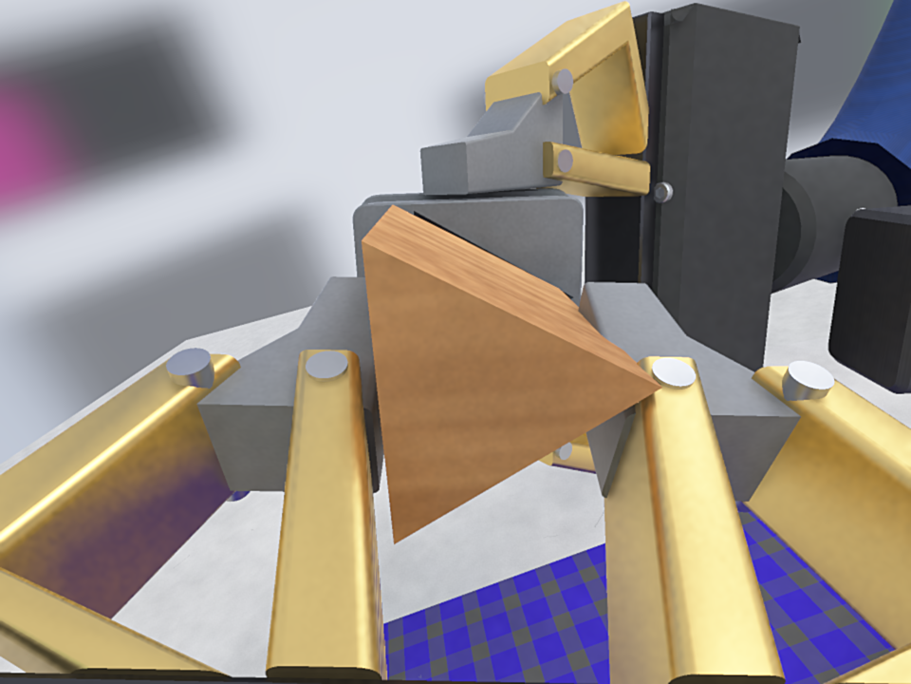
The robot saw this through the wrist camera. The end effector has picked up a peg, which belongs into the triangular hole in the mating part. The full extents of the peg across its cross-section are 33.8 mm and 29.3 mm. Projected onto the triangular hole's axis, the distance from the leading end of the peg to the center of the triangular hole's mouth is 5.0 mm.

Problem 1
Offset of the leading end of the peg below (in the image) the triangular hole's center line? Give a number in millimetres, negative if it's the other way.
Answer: -2.0
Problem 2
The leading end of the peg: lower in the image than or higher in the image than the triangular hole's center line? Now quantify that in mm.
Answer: higher, 2.0 mm
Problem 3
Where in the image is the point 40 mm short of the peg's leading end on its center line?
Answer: (469, 375)
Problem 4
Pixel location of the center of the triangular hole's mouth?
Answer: (469, 300)
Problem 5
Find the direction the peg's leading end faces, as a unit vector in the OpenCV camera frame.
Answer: [-0.04, -0.31, 0.95]
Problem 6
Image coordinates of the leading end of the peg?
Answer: (453, 295)
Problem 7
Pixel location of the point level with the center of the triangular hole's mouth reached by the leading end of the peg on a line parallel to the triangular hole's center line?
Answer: (453, 290)
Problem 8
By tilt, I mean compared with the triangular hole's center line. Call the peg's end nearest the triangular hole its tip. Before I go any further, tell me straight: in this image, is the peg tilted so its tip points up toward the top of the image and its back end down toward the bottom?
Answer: Yes
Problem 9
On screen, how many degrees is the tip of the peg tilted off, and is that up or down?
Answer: 2°, up
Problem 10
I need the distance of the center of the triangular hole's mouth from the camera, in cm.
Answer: 10.6 cm
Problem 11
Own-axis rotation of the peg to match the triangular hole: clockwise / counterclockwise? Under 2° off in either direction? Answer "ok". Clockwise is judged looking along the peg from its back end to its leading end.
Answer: ok
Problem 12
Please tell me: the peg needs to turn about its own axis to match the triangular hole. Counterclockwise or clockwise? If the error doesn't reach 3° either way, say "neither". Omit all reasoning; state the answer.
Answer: neither
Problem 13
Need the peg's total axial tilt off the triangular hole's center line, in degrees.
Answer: 3°
